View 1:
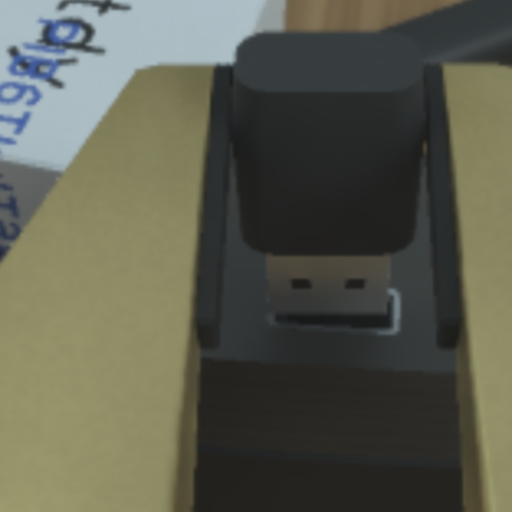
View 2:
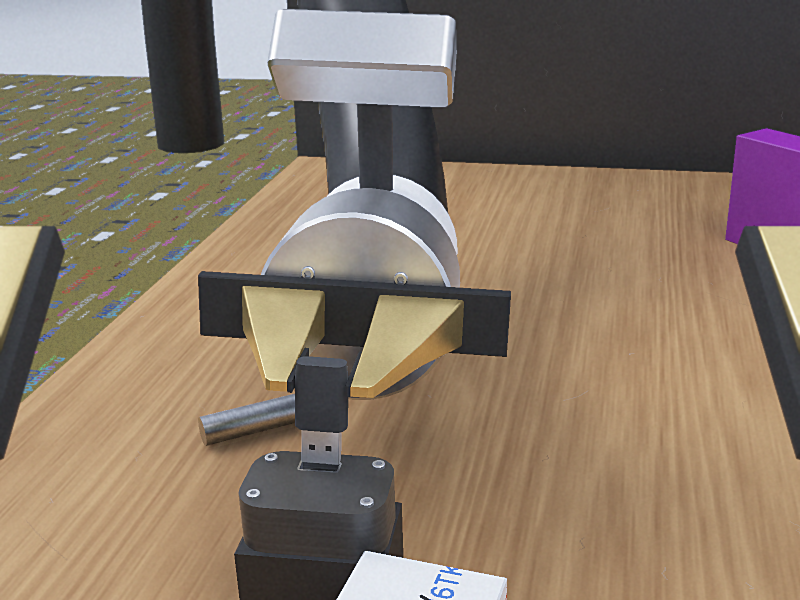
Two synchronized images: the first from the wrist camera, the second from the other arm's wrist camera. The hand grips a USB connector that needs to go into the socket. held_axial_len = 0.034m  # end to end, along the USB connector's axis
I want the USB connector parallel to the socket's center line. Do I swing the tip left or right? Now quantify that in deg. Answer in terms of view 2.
Right, 3.7 degrees

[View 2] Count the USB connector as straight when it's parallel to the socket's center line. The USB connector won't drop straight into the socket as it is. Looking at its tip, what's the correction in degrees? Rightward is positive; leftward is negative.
+3.7°

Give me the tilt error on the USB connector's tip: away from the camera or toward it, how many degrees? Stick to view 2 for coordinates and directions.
Toward the camera, 3.8°

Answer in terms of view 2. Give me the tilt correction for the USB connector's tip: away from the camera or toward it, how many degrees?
Away from the camera, 3.8°
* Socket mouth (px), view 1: (334, 308)
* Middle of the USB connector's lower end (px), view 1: (328, 297)
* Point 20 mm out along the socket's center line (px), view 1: (345, 174)
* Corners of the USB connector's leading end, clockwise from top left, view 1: (270, 278), (386, 278), (387, 315), (268, 315)
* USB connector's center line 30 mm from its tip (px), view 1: (328, 95)
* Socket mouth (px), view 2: (319, 466)
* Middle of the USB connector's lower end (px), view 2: (321, 460)
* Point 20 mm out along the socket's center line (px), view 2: (315, 411)
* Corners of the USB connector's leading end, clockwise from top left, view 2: (304, 455), (341, 458), (338, 465), (301, 462)
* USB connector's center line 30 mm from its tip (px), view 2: (321, 374)
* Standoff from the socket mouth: 2 mm
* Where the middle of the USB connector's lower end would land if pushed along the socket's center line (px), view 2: (321, 465)
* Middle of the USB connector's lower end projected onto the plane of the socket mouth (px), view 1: (327, 309)
